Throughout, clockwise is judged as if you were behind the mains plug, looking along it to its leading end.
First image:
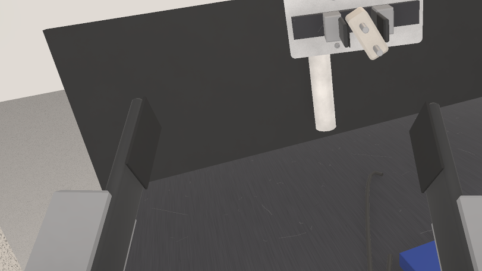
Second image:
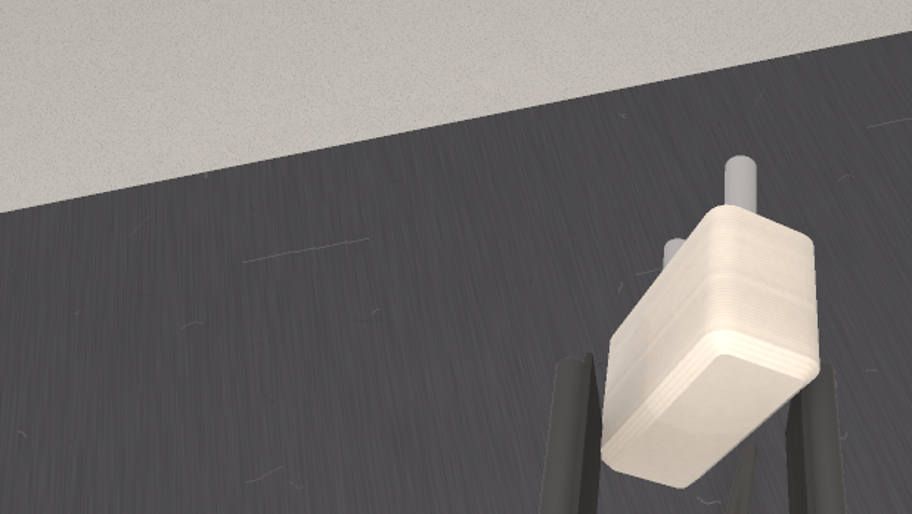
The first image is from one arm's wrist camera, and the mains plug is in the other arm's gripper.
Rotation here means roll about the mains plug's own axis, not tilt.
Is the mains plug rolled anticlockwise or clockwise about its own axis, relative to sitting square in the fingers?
clockwise
